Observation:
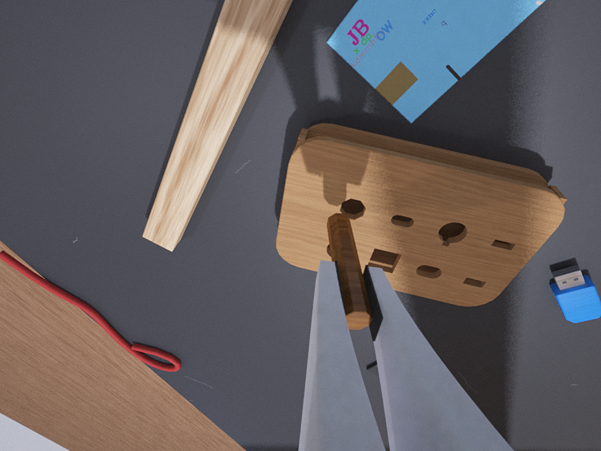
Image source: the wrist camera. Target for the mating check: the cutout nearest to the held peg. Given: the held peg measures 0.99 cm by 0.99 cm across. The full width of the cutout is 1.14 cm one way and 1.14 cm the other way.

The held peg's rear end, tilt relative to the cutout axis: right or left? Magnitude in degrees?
Right, 10.9°

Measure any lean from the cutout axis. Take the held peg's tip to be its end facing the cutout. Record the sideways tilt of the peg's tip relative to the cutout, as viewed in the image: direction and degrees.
Left, 10.9°

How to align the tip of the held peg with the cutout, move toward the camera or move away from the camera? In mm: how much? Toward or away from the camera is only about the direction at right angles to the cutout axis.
Away, 0.7 mm

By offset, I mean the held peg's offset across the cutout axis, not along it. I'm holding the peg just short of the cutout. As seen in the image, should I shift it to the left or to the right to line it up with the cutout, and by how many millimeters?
To the right, 6.1 mm

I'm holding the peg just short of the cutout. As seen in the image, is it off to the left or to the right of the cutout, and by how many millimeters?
To the left, 6.1 mm

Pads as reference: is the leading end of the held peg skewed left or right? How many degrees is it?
Left, 3.7°
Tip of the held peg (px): [338, 221]
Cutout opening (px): [352, 209]
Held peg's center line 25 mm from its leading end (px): [345, 261]
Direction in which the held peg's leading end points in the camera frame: [-0.03, -0.63, 0.78]
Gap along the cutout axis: 11.6 mm
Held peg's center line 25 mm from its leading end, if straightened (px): [333, 259]
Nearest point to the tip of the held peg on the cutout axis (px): [351, 224]
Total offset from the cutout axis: 6.1 mm
